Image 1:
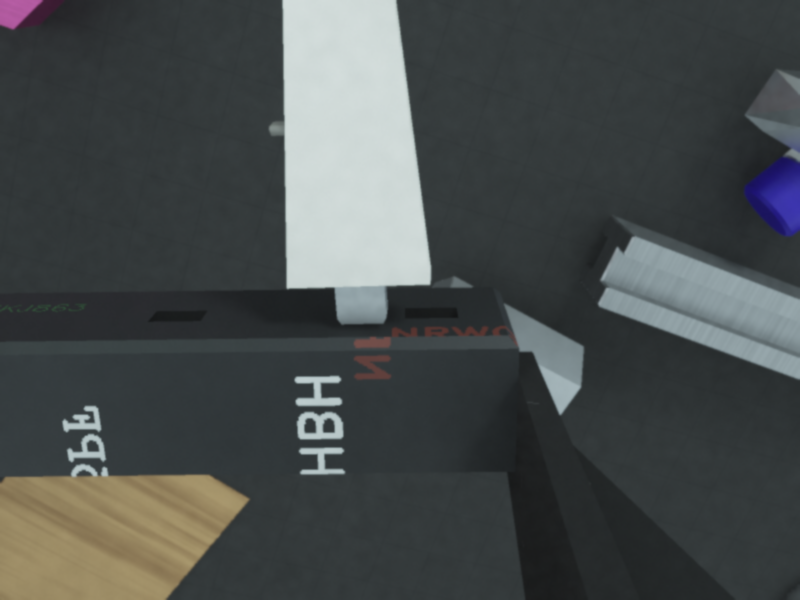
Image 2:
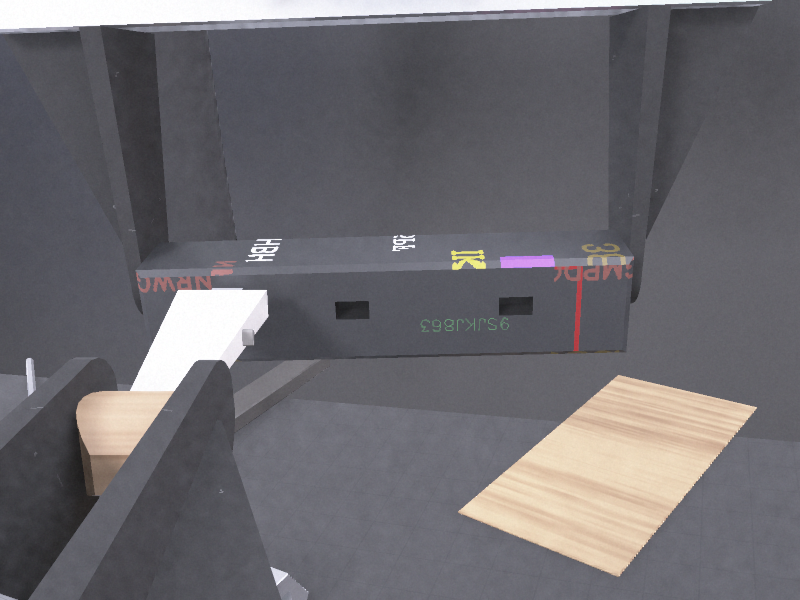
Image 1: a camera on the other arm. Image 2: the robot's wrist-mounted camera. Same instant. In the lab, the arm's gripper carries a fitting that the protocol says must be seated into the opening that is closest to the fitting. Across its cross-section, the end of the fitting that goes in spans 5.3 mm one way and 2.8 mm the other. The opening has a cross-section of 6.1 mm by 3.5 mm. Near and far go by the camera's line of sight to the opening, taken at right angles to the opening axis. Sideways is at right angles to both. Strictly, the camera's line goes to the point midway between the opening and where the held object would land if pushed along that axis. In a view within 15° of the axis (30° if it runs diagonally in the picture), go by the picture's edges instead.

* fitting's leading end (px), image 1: [363, 319]
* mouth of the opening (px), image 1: [431, 312]
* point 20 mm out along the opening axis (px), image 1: [430, 138]
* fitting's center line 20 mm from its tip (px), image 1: [350, 139]
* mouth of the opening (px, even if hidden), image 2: [190, 314]
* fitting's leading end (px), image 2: [229, 294]
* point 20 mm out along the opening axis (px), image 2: [159, 366]
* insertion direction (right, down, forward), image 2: [0.02, -0.40, 0.92]
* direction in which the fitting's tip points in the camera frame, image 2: [-0.01, -0.32, 0.95]
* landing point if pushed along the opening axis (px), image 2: [230, 292]
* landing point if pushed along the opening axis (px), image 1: [363, 326]
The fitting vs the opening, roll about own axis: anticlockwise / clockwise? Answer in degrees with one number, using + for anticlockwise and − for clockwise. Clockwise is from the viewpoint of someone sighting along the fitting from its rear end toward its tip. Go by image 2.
-2.1
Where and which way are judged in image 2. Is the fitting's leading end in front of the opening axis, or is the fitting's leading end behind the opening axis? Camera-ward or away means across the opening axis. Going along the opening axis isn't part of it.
in front
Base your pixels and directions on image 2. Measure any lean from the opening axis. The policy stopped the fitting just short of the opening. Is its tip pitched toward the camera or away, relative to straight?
Its tip is pitched away from the camera.
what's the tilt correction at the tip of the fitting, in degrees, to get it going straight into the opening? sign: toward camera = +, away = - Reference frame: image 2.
+5.0°
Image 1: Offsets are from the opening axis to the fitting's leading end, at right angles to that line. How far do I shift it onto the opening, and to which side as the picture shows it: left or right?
7.7 mm to the right
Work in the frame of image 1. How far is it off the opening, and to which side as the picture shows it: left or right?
7.7 mm to the left
